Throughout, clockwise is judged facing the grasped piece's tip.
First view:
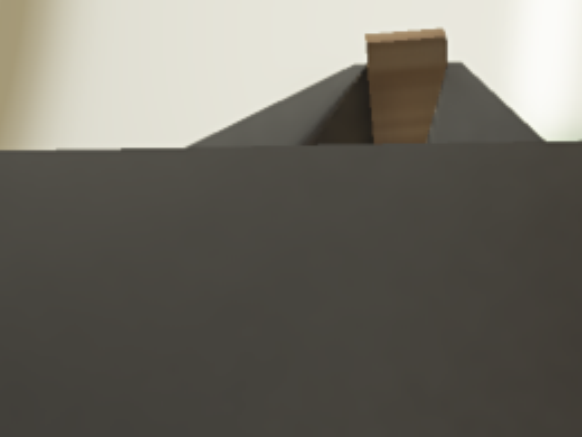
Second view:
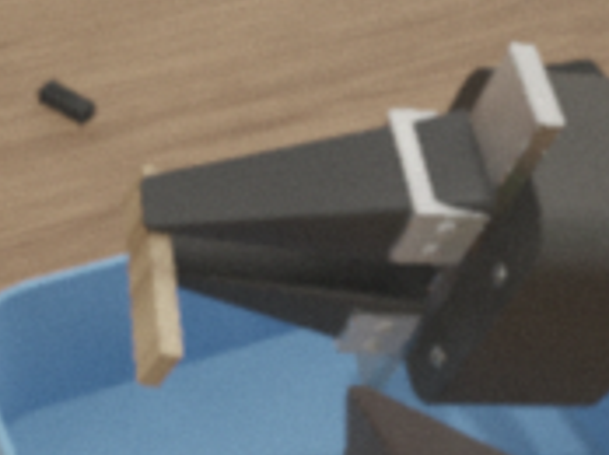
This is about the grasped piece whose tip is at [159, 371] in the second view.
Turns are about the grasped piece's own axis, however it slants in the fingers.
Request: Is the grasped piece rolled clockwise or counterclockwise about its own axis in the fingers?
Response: clockwise
